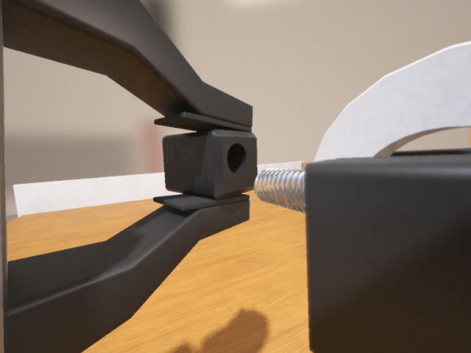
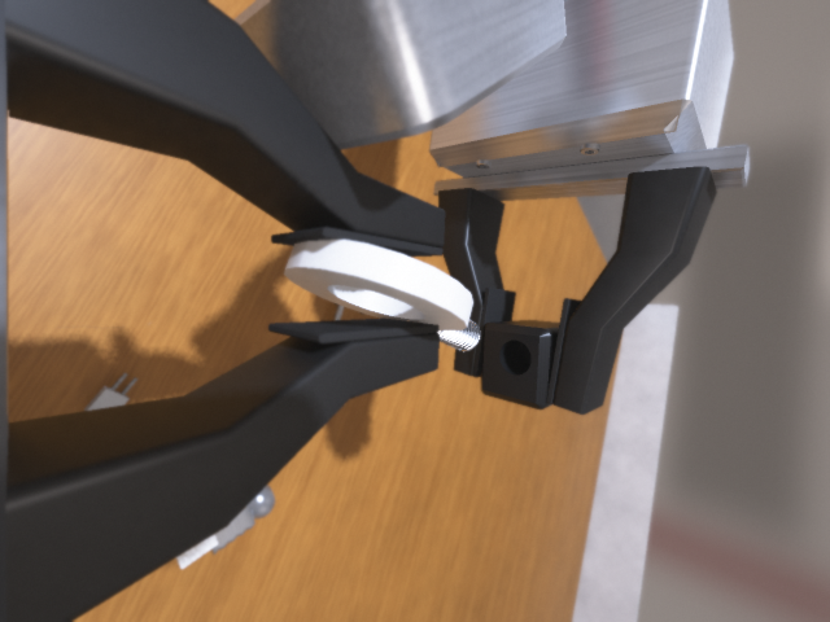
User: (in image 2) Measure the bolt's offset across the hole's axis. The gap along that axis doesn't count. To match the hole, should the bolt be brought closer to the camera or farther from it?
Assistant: Closer
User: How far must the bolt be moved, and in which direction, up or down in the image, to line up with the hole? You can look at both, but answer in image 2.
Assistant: 9 mm down
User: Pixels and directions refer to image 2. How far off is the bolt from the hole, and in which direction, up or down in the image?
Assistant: 9 mm up
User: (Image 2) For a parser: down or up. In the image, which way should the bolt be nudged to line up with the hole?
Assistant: down
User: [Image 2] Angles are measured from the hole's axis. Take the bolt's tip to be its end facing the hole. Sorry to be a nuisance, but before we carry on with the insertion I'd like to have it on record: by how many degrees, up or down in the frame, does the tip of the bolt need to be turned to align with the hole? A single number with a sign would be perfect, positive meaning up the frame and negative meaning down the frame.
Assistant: +18°
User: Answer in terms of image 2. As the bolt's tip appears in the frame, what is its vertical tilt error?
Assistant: Tip tilted down
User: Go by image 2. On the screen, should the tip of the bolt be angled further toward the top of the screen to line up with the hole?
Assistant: Yes
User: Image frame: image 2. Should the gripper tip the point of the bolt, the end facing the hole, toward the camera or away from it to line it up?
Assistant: Toward the camera
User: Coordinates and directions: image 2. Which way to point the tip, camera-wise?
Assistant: Toward the camera.
